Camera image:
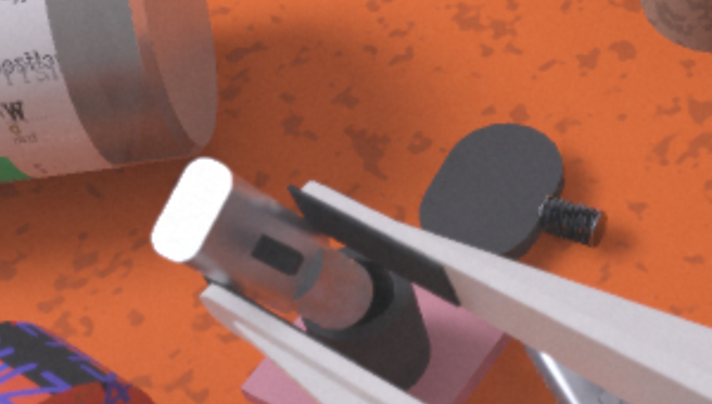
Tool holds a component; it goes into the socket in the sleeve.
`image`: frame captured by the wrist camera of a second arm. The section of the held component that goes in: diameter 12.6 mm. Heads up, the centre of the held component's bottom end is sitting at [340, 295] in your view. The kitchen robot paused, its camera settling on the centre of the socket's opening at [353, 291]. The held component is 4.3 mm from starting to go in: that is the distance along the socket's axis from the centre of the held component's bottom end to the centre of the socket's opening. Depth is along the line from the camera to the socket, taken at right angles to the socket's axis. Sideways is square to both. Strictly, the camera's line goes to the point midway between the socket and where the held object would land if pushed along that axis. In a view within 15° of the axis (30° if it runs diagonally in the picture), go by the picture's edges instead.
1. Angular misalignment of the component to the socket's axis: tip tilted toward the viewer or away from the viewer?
Away
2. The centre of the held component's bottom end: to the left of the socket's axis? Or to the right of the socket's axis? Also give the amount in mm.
2.4 mm left
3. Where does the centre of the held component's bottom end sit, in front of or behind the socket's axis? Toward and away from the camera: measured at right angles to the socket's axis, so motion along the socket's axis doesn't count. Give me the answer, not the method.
In front
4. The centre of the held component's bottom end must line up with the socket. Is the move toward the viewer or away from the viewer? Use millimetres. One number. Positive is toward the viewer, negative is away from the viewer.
-2.9
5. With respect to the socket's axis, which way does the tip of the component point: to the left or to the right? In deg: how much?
18° right
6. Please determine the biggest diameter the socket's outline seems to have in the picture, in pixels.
82
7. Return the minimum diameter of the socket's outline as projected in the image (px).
65
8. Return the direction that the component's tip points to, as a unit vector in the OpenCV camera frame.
[0.24, 0.22, 0.94]
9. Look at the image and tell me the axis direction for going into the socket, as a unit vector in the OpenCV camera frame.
[0.05, 0.53, 0.85]
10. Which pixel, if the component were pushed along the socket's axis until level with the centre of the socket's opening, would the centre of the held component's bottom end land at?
[345, 308]
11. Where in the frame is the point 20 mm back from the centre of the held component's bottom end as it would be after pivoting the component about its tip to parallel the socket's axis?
[314, 227]
